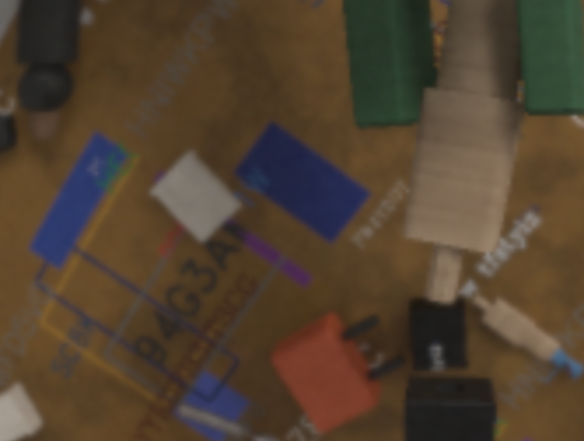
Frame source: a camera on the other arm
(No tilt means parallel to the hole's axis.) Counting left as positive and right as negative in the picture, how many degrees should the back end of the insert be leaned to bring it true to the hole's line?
9°
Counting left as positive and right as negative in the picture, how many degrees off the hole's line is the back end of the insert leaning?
-9°
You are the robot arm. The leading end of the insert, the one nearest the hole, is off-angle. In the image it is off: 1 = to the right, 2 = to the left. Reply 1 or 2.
2
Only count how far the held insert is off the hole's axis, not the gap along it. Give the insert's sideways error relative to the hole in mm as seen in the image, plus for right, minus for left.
-1.4 mm
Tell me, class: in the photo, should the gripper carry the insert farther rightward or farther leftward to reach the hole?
It should carry it farther rightward.
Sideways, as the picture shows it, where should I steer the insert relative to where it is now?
Further right
